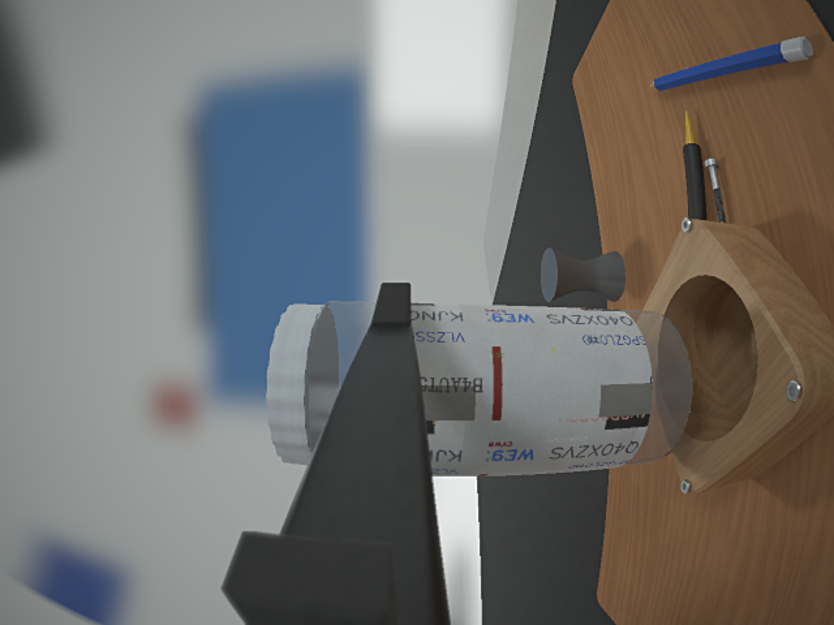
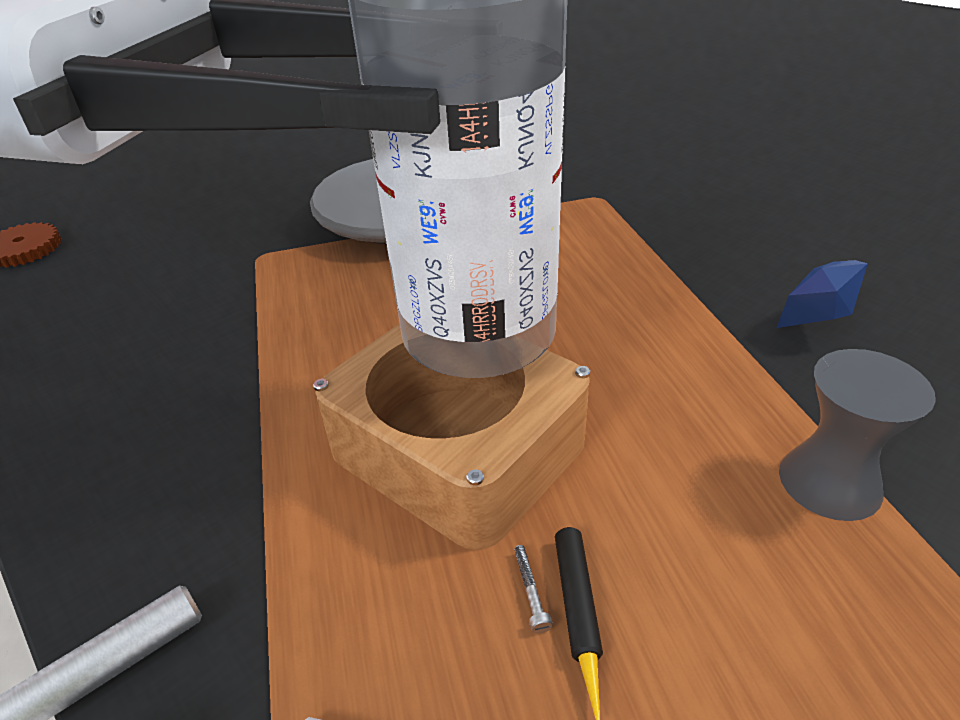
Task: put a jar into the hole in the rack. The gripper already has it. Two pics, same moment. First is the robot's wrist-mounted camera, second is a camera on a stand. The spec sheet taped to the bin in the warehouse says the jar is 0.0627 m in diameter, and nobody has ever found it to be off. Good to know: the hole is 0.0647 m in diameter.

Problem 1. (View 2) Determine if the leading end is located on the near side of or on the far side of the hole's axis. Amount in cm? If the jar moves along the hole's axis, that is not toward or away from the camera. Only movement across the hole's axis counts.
far side, 1.3 cm
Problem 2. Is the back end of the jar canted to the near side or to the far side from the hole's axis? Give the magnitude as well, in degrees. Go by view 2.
near side, 2°
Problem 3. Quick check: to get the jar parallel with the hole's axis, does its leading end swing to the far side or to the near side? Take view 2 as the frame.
near side
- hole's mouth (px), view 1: (700, 358)
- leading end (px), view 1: (649, 386)
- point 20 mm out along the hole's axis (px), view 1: (661, 360)
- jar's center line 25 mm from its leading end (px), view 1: (597, 388)
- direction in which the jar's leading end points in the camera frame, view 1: [1.00, 0.03, 0.01]
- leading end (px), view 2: (478, 329)
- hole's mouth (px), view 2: (445, 380)
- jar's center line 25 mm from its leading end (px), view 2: (475, 278)
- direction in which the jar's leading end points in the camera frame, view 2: [0.05, 0.75, 0.66]
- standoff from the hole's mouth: 1.4 cm
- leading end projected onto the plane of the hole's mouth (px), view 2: (480, 356)
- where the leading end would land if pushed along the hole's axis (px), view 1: (676, 384)
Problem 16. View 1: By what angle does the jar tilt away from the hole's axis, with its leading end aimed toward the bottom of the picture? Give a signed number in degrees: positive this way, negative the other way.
2
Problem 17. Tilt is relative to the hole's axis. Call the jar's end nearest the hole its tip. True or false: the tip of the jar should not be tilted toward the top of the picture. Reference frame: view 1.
False
